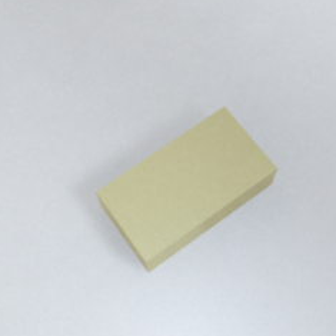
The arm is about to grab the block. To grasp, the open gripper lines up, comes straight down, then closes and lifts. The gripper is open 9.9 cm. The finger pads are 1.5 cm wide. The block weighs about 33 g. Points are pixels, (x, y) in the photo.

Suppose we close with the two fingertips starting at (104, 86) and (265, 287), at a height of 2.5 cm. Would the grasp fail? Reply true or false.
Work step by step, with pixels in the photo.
Way in: clear.
Between the pads: nothing. They close 0.7 cm short of it.
Answer: true
